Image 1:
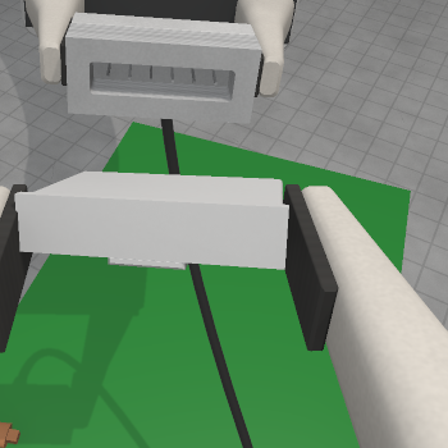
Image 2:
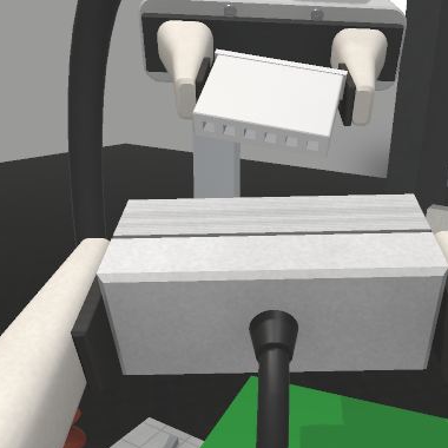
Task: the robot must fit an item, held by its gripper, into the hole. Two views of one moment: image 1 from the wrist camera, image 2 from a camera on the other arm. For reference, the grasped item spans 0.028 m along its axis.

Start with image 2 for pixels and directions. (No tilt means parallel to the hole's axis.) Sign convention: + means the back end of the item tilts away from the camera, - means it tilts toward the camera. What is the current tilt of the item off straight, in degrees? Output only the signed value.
-21.8
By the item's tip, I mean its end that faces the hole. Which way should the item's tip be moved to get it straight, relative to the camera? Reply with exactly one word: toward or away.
toward
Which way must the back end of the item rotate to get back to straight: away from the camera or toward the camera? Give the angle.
Away from the camera, 21.8°
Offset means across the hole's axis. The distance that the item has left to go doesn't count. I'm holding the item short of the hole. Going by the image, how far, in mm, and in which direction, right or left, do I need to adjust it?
2.8 mm, right
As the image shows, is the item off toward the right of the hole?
No
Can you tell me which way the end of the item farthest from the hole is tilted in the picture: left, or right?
Right
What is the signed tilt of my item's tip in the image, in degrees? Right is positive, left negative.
-12.7°
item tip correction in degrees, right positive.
12.7
